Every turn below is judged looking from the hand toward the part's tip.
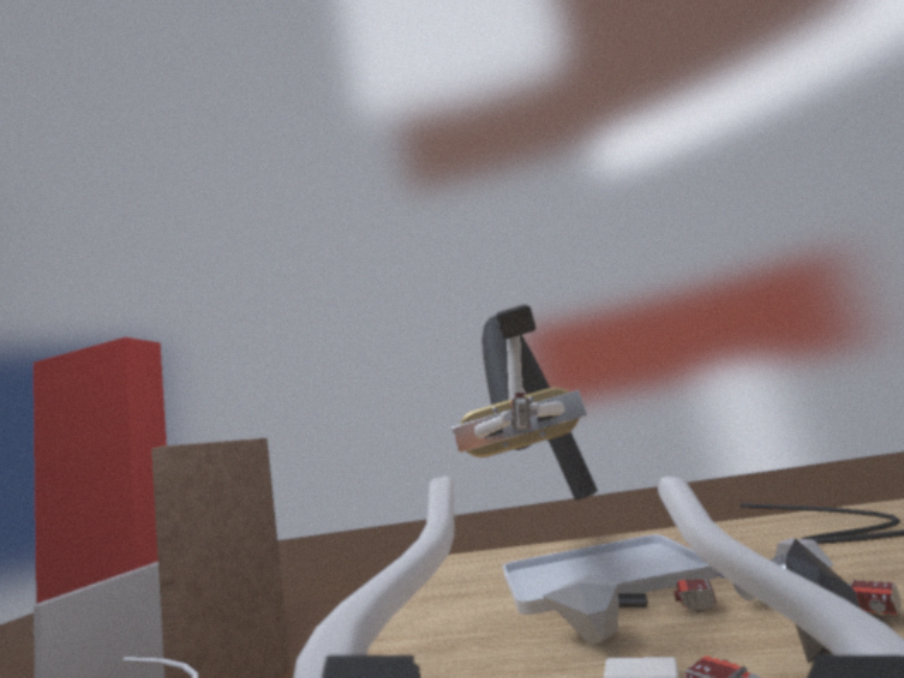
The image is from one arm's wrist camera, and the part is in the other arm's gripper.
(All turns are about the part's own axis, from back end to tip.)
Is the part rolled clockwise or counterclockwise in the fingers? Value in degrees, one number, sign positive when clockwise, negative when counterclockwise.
-15
